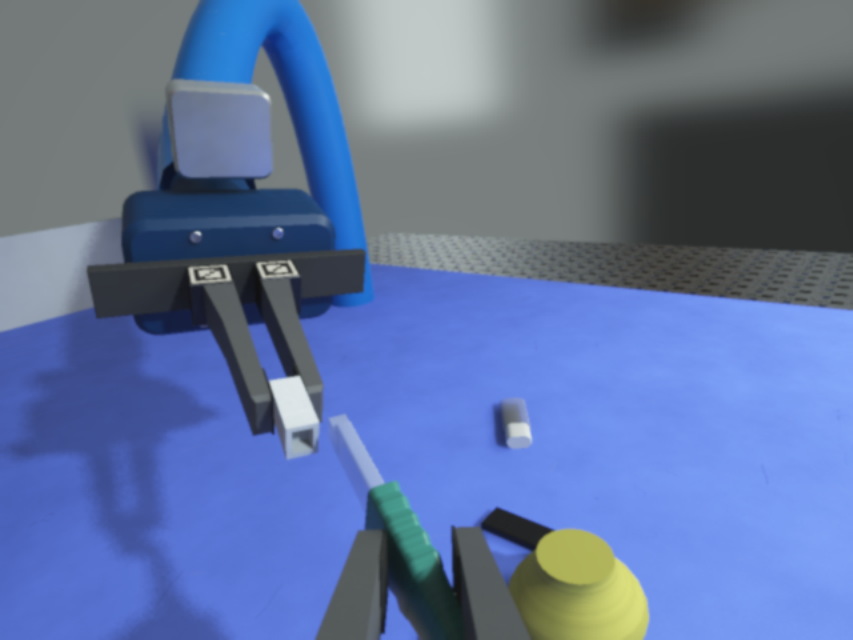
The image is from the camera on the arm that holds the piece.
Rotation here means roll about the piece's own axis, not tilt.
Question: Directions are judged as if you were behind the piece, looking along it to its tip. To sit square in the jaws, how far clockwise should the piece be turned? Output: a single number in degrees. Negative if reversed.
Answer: -8

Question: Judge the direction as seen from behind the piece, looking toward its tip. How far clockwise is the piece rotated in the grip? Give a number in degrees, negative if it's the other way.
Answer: +8

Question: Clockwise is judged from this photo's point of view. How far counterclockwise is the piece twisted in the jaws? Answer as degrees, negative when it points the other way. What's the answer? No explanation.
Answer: -8
